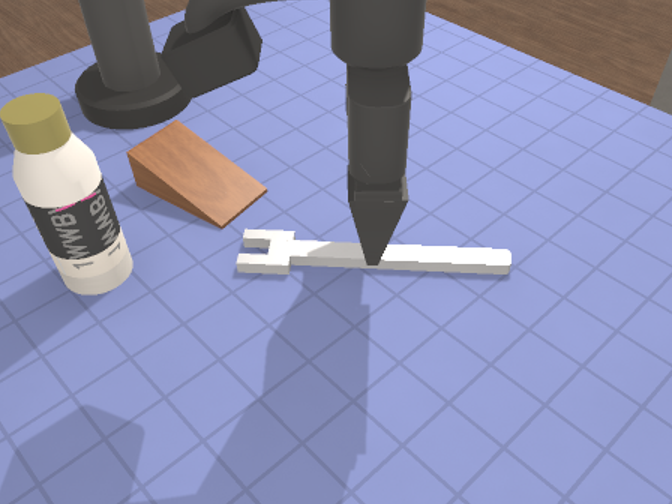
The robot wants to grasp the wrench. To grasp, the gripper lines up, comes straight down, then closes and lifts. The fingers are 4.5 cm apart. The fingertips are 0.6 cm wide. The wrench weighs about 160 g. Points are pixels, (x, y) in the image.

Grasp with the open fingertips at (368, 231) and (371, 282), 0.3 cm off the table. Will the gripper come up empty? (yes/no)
no
